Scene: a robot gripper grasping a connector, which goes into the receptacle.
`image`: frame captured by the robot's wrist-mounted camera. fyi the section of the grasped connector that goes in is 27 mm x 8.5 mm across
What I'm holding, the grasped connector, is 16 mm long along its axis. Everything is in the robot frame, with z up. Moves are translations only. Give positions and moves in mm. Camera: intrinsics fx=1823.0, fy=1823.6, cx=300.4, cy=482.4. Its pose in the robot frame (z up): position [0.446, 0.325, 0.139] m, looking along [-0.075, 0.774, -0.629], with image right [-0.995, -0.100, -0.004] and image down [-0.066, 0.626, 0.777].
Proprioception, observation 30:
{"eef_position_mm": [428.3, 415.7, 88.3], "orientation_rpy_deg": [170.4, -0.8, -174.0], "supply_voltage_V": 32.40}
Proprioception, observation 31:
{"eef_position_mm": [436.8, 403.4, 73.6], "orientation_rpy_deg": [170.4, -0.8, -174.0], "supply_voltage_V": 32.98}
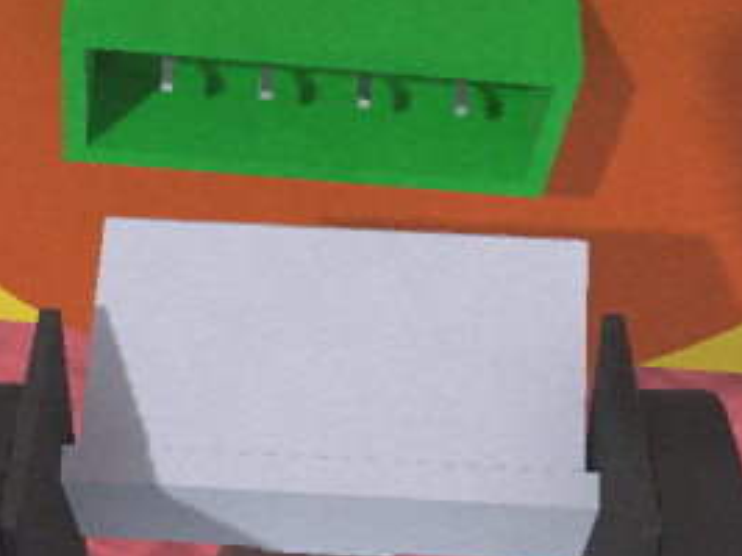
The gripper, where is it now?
[436.8, 403.4, 73.6]
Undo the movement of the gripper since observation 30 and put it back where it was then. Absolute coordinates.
[428.3, 415.7, 88.3]
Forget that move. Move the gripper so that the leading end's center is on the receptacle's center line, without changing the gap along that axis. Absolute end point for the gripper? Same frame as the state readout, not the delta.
[438.8, 402.9, 73.7]
